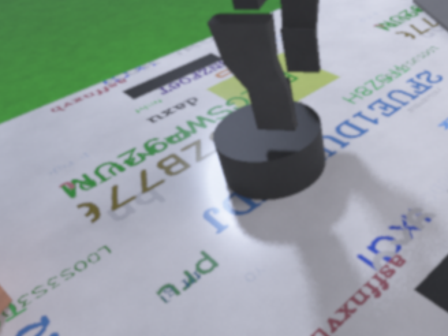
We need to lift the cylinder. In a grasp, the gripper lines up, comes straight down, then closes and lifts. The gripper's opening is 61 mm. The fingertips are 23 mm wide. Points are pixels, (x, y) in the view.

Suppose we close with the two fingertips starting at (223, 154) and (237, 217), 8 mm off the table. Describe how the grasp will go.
A finger hits the cylinder on the way in.
